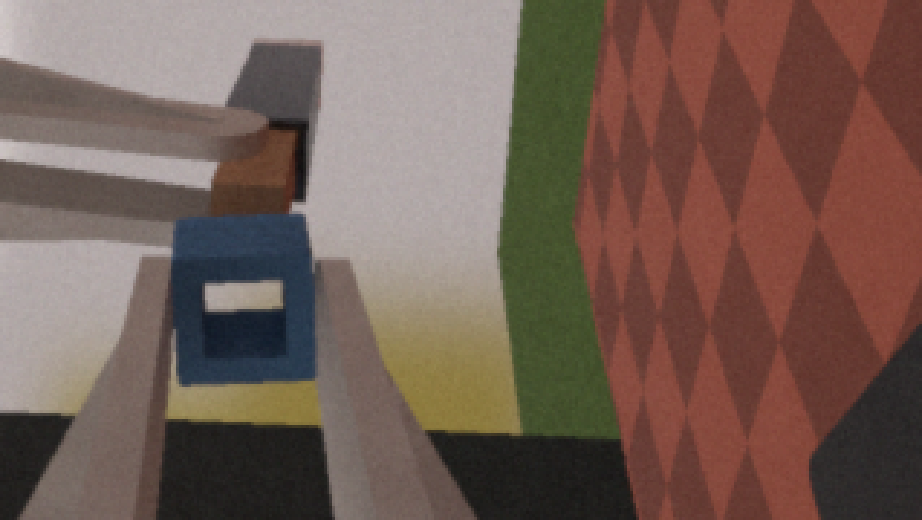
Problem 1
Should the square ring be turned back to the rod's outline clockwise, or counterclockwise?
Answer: clockwise

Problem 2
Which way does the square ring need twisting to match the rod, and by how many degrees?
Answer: Clockwise, 3°

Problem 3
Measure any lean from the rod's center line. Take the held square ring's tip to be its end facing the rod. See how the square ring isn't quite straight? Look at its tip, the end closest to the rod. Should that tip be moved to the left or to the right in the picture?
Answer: Right

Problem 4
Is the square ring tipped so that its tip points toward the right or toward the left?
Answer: Its tip points toward the left.

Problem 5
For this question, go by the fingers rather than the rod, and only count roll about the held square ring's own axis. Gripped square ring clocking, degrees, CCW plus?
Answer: +4°

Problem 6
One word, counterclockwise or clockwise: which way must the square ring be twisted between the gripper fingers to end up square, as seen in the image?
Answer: clockwise

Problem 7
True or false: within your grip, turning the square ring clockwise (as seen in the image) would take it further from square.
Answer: False

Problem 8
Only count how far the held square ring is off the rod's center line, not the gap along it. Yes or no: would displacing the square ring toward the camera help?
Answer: Yes

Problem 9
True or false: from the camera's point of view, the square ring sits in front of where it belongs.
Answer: False
